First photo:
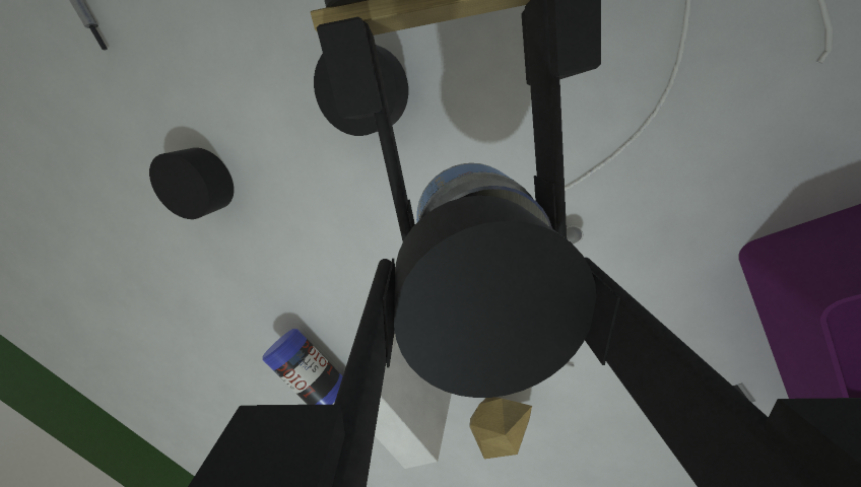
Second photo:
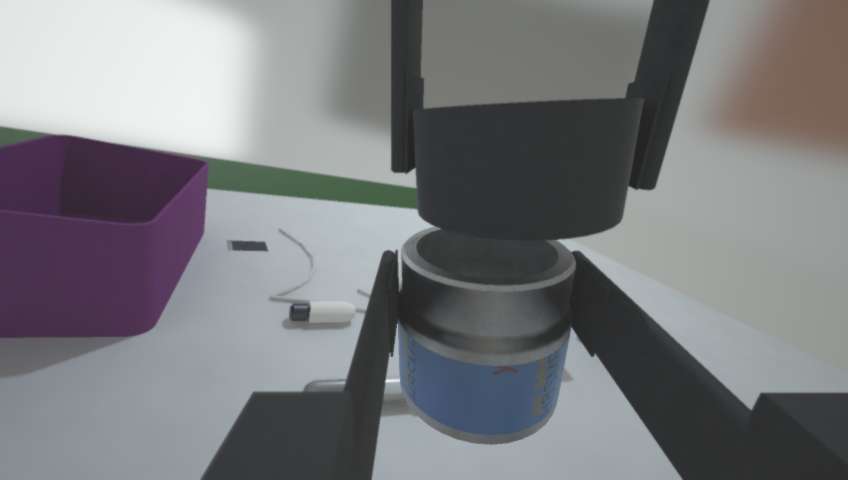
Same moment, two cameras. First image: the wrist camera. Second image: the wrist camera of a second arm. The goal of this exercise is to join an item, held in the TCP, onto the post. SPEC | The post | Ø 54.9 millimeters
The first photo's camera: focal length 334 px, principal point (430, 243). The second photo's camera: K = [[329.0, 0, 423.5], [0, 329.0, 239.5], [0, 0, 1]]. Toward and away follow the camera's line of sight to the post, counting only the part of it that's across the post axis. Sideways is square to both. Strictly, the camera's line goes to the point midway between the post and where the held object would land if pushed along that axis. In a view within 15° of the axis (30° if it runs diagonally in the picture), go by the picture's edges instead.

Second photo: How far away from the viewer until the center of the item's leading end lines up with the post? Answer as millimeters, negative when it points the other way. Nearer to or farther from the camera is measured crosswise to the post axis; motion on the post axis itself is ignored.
-3.9
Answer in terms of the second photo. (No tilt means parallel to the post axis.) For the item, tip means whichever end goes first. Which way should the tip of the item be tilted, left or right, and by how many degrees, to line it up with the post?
Left, 2 degrees
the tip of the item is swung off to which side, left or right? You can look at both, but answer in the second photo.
right
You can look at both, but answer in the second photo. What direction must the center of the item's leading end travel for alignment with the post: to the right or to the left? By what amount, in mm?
7.6 mm left
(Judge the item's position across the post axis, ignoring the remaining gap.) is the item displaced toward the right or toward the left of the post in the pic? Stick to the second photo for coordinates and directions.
toward the right
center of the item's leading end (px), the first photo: (475, 273)
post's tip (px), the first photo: (489, 252)
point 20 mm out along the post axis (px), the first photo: (501, 273)
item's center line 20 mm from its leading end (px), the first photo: (488, 301)
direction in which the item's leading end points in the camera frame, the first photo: [-0.09, -0.36, 0.93]
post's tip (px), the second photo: (485, 246)
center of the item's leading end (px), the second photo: (512, 207)
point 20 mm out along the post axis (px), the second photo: (489, 185)
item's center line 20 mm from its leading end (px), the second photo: (516, 142)
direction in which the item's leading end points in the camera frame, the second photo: [0.04, 0.94, 0.35]
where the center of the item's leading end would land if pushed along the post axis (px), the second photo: (509, 244)
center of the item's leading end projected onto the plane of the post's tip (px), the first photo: (469, 260)
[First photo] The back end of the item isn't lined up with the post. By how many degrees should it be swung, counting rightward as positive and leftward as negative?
-2°
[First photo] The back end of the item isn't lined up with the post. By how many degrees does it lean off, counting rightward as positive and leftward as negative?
+2°
